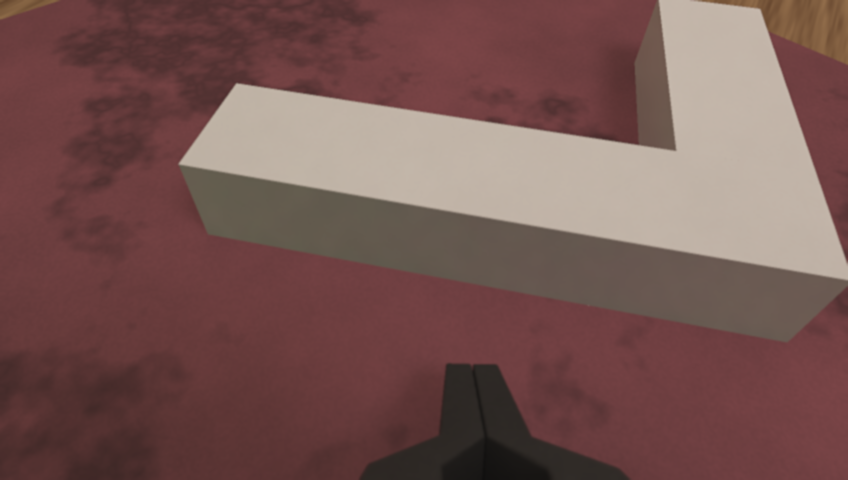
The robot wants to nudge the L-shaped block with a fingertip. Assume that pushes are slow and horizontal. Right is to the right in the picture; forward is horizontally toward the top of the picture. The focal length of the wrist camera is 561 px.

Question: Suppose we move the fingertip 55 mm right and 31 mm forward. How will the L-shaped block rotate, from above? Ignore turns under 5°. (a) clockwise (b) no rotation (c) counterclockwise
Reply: c
